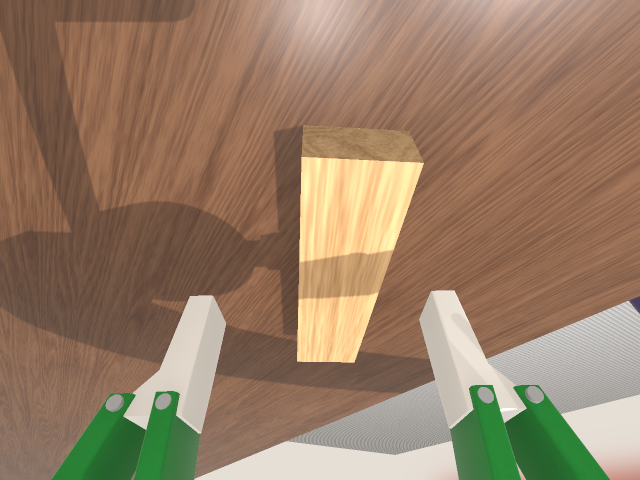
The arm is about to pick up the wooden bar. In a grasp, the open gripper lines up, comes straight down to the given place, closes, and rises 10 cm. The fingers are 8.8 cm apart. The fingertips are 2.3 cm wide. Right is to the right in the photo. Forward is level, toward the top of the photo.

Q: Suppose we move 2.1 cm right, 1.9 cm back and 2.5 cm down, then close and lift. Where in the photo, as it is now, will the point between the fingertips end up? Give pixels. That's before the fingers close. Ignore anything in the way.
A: (360, 287)

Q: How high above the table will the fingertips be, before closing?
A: 2.5 cm

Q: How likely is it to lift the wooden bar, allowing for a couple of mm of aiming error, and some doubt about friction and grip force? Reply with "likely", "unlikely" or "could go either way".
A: could go either way

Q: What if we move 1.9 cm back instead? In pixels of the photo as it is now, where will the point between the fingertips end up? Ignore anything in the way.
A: (322, 330)

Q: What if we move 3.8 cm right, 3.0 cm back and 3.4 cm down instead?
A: (385, 284)

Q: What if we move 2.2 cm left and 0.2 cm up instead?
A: (269, 314)

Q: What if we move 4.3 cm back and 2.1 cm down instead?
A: (321, 317)
